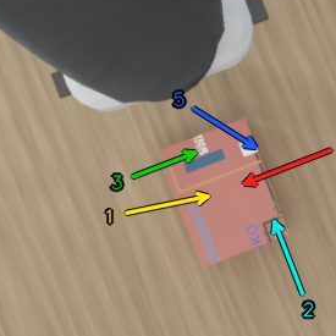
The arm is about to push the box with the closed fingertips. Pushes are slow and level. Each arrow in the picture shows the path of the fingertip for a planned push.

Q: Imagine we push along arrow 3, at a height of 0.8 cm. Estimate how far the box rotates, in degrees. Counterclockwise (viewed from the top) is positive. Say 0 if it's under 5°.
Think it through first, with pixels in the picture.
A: The push goes from (133, 176) to (195, 152).
In the picture, it goes mostly right.
The center of mass is at (224, 191).
The push's line passes above the center of mass.
Pushing right, above the center of mass, turns it clockwise.
Answer: -27
